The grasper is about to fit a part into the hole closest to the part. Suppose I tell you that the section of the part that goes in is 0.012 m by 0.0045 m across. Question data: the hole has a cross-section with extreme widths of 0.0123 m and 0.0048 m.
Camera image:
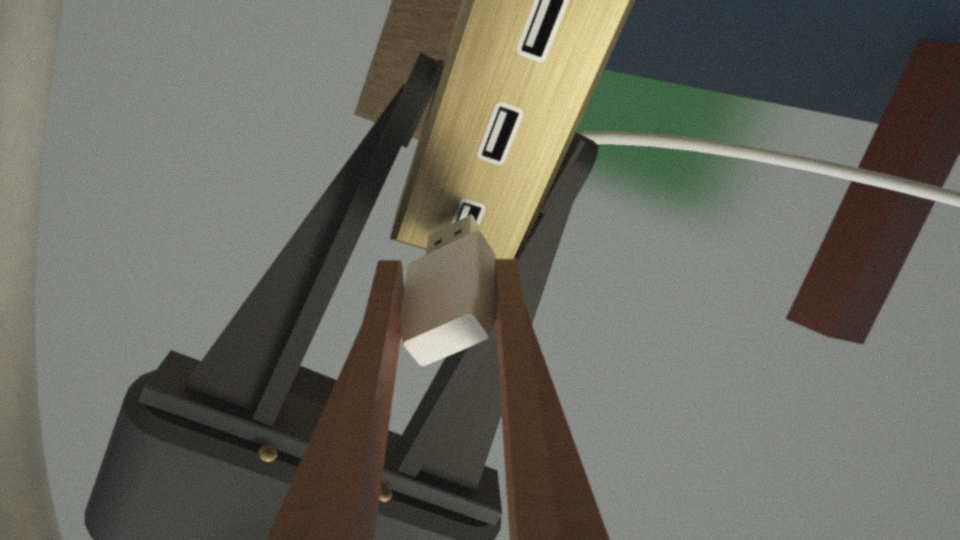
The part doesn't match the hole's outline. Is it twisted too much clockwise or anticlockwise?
clockwise

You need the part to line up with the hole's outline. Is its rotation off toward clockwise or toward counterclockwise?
It's off toward clockwise.

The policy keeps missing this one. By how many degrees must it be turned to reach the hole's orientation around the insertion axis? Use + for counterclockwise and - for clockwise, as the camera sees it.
41°

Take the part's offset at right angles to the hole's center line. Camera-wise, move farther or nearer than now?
Farther

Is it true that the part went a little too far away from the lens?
No

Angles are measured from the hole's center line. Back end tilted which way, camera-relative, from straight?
Away from the camera.

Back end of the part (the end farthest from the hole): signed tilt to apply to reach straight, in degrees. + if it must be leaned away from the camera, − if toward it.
-2°

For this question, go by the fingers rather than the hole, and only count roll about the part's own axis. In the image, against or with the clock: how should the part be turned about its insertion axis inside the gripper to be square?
with the clock

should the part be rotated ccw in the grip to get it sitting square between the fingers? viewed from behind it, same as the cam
no

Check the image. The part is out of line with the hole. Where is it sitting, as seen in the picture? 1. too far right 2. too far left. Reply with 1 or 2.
2
